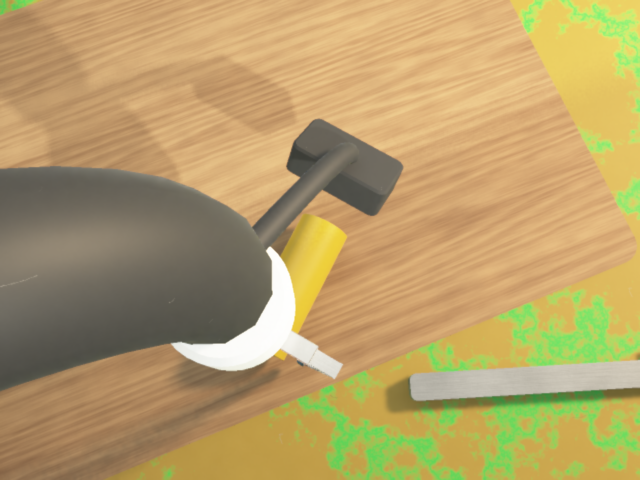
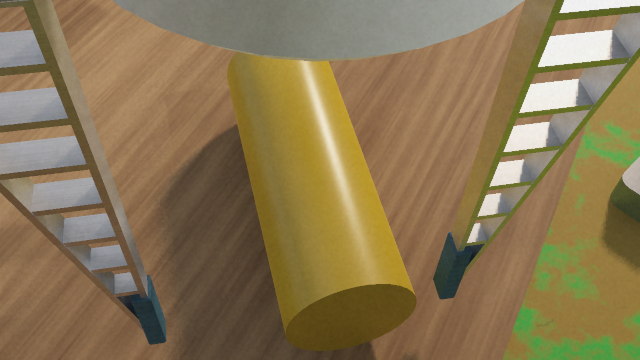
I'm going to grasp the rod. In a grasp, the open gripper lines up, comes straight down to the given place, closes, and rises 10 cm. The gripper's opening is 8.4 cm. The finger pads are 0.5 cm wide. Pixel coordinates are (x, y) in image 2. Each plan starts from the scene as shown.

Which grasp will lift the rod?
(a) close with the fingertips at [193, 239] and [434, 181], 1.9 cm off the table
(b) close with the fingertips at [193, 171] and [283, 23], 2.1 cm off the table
(a)
